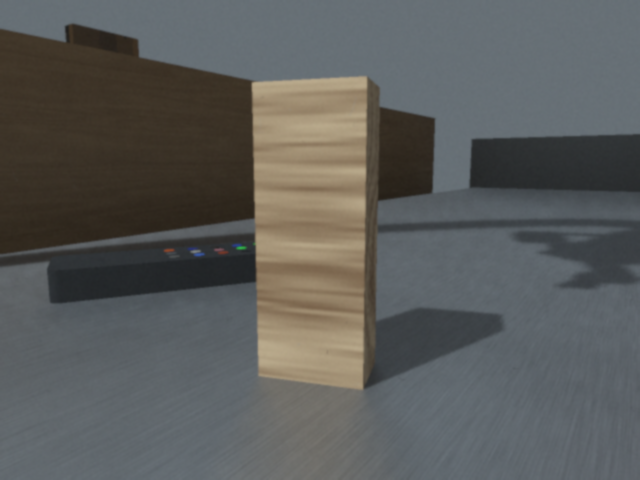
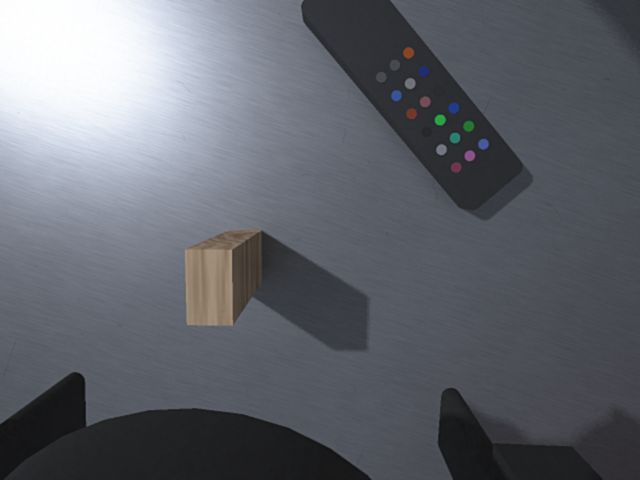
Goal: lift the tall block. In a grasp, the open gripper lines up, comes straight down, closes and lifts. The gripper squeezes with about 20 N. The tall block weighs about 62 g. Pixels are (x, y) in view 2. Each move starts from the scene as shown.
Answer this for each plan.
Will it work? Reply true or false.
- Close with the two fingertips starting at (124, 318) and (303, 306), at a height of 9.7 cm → true
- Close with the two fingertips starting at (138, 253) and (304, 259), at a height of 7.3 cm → true
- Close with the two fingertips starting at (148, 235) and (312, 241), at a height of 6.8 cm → true
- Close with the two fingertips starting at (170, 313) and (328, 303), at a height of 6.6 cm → true
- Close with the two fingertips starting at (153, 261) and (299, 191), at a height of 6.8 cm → false
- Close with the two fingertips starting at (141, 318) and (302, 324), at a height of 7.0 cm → true
